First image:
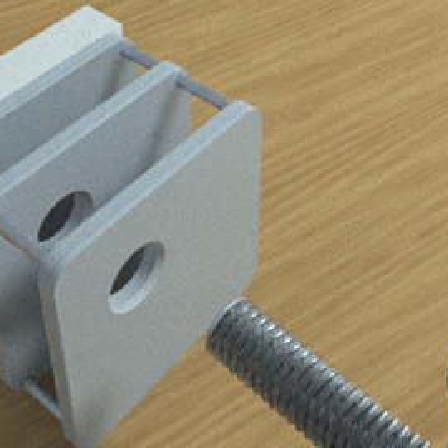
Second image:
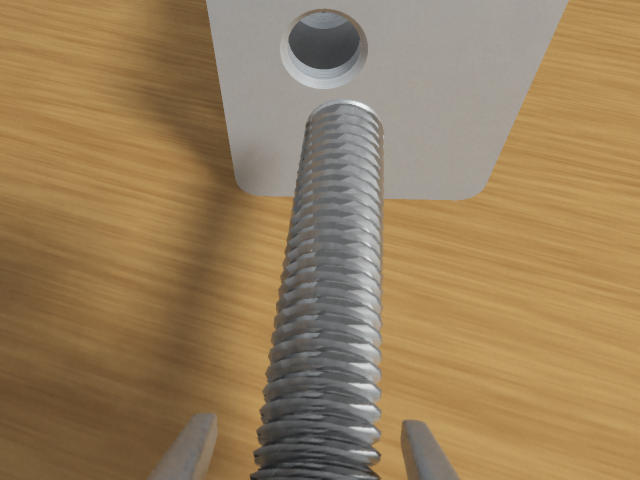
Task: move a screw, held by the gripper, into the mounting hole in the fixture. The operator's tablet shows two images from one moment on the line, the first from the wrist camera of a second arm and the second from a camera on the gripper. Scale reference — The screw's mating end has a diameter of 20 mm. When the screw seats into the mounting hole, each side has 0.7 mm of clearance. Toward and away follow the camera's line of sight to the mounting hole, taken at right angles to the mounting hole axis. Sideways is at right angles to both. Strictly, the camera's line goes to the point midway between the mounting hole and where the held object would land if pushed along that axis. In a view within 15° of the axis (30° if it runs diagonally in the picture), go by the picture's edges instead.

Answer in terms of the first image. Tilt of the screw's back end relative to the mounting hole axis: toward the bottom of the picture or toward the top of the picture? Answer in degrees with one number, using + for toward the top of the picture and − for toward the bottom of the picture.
-4
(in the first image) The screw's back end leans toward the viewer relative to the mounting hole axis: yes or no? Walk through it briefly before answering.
If it were straight, the screw would be seen about 68° from end-on
It's seen about 65° from end-on
Its back end leans 68 - 65 = 3° toward the viewer, so its tip points away from the viewer
Final answer: Yes
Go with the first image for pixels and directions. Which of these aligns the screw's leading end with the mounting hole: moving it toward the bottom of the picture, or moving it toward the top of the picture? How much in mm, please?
4.1 mm down
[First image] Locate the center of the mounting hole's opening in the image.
(137, 277)
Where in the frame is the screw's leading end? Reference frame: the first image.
(226, 323)
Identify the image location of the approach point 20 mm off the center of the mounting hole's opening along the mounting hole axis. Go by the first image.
(184, 311)
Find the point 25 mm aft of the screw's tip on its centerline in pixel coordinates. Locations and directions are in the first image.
(288, 375)
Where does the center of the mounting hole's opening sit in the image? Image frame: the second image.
(324, 51)
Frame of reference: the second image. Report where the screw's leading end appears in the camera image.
(344, 129)
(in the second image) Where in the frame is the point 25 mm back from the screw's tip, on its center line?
(338, 204)
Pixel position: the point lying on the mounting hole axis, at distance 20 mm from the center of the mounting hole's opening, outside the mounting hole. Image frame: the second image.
(324, 95)
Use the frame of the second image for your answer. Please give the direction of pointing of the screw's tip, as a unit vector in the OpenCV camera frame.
[0.09, -0.79, 0.60]
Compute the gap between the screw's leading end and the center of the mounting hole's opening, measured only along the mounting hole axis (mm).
32.4
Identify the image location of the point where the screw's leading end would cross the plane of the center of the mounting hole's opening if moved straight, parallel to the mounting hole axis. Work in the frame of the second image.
(341, 54)
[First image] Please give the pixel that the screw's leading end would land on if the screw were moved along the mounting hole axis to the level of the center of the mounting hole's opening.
(149, 268)
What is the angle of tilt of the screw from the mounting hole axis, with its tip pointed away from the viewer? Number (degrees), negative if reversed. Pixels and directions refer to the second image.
1
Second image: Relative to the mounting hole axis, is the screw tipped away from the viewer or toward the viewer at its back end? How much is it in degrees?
1° toward
